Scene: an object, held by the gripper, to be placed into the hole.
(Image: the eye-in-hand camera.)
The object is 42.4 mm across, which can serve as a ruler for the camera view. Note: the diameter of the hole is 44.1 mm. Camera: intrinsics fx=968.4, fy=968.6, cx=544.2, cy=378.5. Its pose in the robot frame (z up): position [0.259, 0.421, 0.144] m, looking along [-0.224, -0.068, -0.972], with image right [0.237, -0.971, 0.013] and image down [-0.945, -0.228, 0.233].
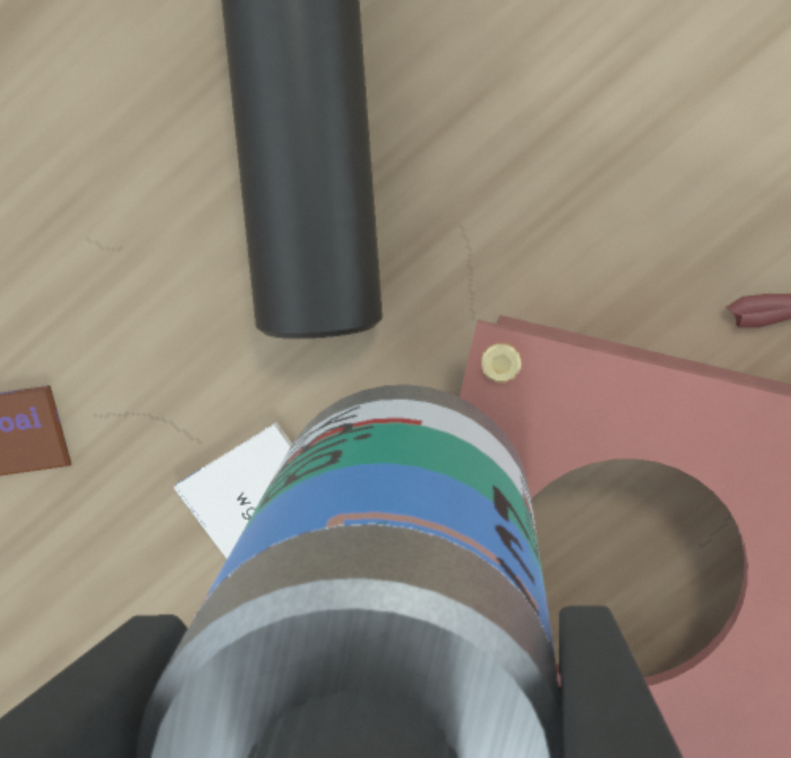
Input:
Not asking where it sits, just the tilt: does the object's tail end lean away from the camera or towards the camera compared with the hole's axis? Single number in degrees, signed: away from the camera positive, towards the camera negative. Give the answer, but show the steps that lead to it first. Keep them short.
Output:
Leading end at (404, 501)
50 mm back along its center line: (377, 657)
If it were straight, that would be at (352, 649)
The difference has a component of 7.5 px away from the camera
At about 7.53 px/mm, that's 7.5 / 7.53 = 1.0 mm
Its tail end leans asin(1.0 / 50) = 1° that way, so its leading end points towards the camera
Answer: +1
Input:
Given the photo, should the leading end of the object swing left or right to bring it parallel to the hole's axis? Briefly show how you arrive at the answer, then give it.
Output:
Leading end at (404, 501)
50 mm back along its center line: (377, 657)
If it were straight, that would be at (352, 649)
The difference has a component of 24.9 px right
At about 8.34 px/mm, that's 24.9 / 8.34 = 3.0 mm
Its tail end leans asin(3.0 / 50) = 3° that way, so its leading end points left
Answer: right
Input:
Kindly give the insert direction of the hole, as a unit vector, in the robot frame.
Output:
[0.00, 0.00, -1.00]
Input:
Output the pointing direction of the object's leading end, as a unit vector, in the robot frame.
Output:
[0.01, 0.06, -1.00]
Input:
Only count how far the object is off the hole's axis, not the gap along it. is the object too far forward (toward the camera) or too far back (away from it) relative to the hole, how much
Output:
too far forward, 13.7 mm
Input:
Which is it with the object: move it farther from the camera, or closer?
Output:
Move it farther from the camera, 13.7 mm.
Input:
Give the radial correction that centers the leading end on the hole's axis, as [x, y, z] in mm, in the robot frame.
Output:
[-5.9, -40.4, 0.0]
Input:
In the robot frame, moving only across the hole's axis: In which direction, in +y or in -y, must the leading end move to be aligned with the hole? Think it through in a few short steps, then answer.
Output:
Move right ≈ 38.5 mm, along [0.20, -0.98, 0.00]
Move away from the camera ≈ 13.7 mm, along [-0.98, -0.20, 0.00]
y: 38.5 × -0.98 + 13.7 × -0.2 = -40.5 mm
Answer: -y
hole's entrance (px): (623, 577)
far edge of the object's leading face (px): (404, 603)
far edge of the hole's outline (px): (616, 688)
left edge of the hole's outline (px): (499, 573)
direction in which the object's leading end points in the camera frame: [-0.07, -0.25, 0.96]
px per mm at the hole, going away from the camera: 5.2
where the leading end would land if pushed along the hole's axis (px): (406, 496)
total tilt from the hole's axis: 4 deg
